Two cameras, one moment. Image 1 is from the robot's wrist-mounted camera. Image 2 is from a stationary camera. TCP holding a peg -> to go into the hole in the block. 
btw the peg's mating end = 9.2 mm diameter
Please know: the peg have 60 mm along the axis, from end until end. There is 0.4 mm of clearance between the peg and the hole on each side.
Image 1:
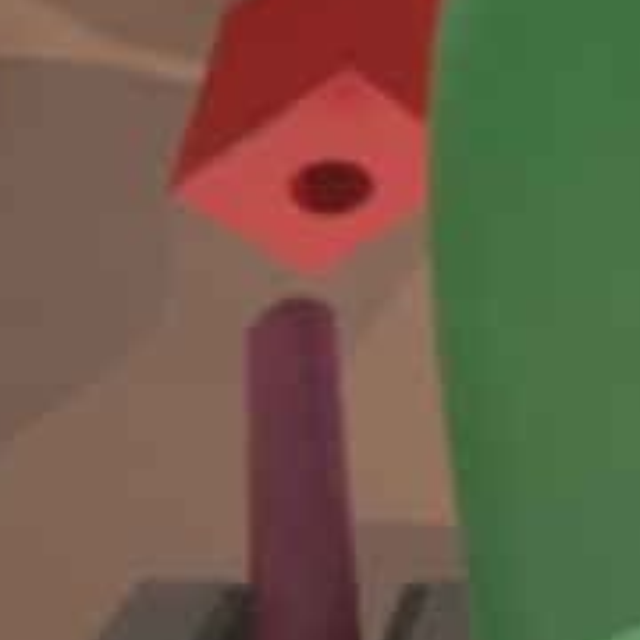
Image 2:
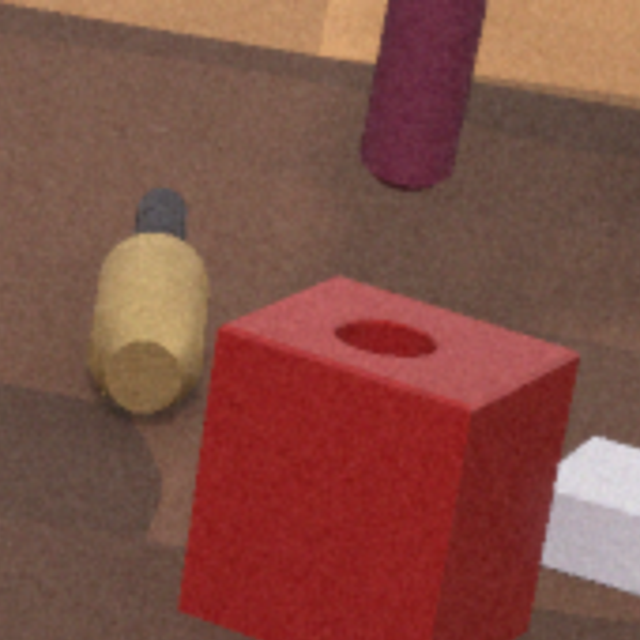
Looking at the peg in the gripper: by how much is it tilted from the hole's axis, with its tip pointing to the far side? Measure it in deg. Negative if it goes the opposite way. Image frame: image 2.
13
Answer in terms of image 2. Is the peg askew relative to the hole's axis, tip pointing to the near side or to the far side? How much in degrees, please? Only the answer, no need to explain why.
far side, 13°
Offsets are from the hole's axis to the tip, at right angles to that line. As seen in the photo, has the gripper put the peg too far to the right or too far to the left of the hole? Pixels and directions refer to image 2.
It has put it too far to the left.
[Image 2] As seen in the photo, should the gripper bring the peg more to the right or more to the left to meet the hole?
It should bring it more to the right.
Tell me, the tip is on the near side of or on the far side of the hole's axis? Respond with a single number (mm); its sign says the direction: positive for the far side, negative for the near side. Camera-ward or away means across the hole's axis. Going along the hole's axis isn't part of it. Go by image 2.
2
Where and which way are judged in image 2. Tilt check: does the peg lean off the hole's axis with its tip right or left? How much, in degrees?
left, 2°
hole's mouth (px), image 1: (330, 189)
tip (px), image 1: (290, 314)
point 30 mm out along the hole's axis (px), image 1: (283, 449)
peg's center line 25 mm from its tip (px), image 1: (303, 568)
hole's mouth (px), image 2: (386, 337)
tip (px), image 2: (403, 176)
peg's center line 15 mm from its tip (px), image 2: (431, 34)
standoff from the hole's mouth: 16 mm
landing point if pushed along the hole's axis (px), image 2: (378, 330)
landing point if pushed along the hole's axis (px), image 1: (313, 191)
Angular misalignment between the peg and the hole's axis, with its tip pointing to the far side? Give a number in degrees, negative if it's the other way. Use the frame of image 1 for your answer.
-2
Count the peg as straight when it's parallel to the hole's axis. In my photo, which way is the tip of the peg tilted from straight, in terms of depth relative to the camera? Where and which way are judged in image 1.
Toward the camera
